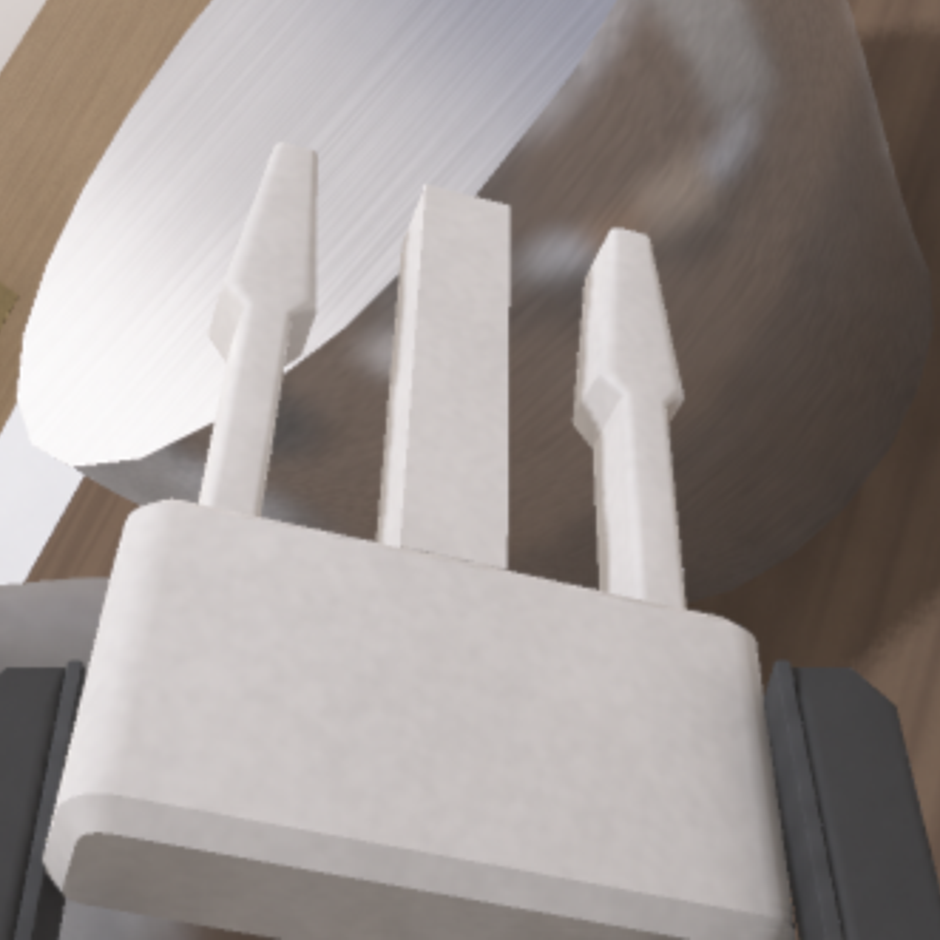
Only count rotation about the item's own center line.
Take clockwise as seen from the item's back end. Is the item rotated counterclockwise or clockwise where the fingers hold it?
Clockwise
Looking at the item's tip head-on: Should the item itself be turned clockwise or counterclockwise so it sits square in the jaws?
Clockwise
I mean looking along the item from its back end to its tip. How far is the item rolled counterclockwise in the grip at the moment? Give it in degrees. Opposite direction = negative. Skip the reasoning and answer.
-16.5
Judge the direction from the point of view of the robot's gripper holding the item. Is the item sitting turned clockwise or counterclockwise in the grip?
Clockwise
